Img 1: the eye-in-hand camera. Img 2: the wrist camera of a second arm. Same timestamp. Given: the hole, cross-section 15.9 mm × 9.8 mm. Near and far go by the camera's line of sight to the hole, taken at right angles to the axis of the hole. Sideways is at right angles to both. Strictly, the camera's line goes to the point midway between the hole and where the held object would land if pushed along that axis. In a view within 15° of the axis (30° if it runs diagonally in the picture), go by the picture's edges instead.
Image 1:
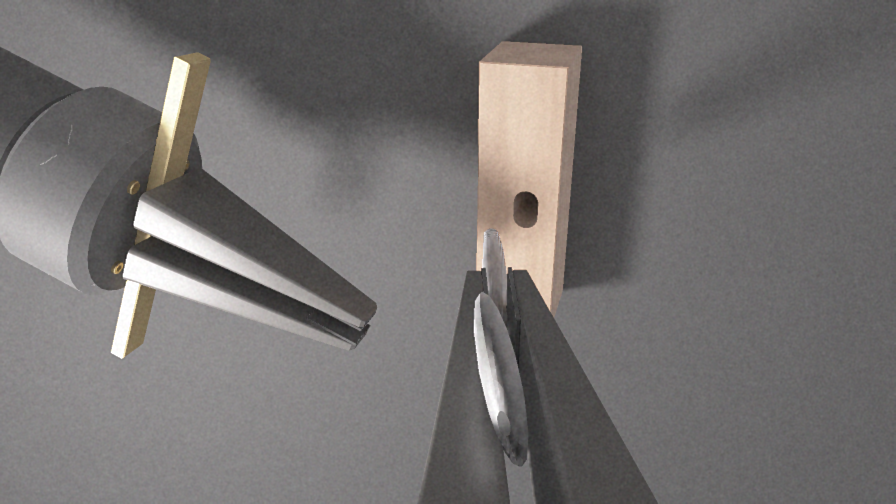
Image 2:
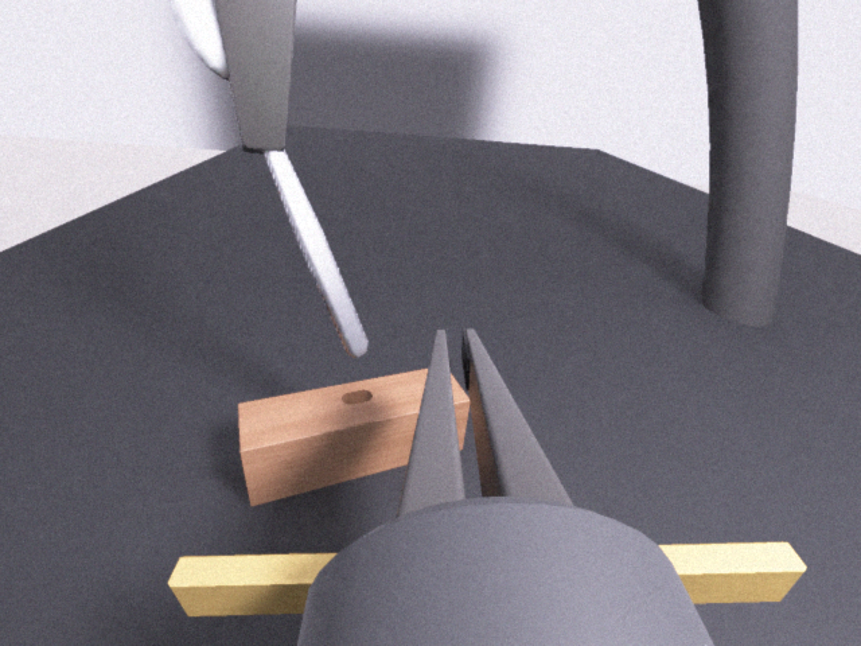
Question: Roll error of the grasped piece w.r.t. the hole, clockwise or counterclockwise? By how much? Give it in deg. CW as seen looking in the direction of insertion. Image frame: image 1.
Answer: Counterclockwise, 18 degrees
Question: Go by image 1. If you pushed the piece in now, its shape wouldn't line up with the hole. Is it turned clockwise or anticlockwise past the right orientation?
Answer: It's turned anticlockwise past it.
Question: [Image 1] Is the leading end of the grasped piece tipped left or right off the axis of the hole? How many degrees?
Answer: Left, 5 degrees
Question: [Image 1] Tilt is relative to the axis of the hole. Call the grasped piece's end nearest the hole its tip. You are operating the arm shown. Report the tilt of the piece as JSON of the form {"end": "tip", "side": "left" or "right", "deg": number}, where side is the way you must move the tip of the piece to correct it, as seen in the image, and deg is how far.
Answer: {"end": "tip", "side": "right", "deg": 5}
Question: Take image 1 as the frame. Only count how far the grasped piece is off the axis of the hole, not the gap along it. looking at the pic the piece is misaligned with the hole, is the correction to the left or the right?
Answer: to the right
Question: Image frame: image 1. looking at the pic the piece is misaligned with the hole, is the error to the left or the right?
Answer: to the left
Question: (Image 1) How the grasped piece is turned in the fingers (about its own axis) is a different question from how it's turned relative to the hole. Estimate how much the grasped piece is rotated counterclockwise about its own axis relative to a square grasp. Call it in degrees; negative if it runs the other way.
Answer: 14
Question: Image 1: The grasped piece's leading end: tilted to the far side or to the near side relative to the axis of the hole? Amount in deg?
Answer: Far side, 22 degrees
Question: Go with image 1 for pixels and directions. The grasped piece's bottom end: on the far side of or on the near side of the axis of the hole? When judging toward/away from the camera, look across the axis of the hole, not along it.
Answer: Far side
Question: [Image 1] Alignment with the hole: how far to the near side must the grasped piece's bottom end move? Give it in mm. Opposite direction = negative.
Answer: 2.3
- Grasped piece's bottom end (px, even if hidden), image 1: (493, 242)
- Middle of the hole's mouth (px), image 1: (525, 209)
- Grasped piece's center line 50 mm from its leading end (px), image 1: (495, 270)
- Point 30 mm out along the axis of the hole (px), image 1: (509, 243)
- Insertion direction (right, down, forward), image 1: [0.29, -0.45, 0.85]
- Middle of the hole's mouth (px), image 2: (357, 397)
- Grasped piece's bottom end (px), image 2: (360, 354)
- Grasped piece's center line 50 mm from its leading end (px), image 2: (318, 255)
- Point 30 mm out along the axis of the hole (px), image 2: (356, 348)
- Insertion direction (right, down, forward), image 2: [-0.08, 0.86, 0.50]
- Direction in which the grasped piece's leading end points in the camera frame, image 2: [0.30, 0.87, 0.39]
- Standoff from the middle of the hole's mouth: 30.6 mm
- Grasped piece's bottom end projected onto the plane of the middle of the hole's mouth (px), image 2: (360, 403)
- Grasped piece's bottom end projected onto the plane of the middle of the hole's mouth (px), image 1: (511, 208)
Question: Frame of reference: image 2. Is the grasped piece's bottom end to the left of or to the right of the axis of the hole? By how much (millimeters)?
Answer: Right, 1.6 mm
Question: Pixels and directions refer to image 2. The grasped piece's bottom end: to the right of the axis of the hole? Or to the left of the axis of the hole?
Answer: Right
